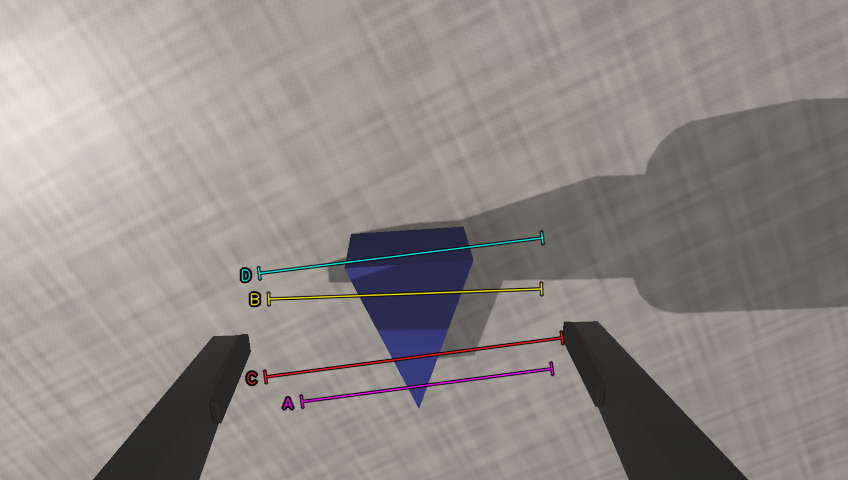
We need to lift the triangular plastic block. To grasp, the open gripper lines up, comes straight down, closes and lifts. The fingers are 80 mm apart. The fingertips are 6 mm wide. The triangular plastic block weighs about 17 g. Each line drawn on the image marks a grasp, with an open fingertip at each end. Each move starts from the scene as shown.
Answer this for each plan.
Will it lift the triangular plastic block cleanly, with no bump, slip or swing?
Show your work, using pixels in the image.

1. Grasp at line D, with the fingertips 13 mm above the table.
Open fingertips: (259, 273) and (542, 237)
Way in: clear.
The fingers overlap it by 12 mm from their tips.
Width at the pads: 33 mm
Once gripped, the pads press on it about 10° from head-on.
Weight: about 17 g
Center of mass: (411, 294), 14 mm horizontally from the middle of where it's gripped
The pads can hold that.
Answer: Yes.

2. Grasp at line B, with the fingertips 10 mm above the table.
Open fingertips: (268, 299) and (541, 288)
Way in: clear.
The fingers overlap it by 15 mm from their tips.
Width at the pads: 22 mm
Once gripped, the pads press on it about 20° from head-on.
Weight: about 17 g
Center of mass: (411, 294), 1 mm horizontally from the middle of where it's gripped
The pads can hold that.
Answer: Yes.
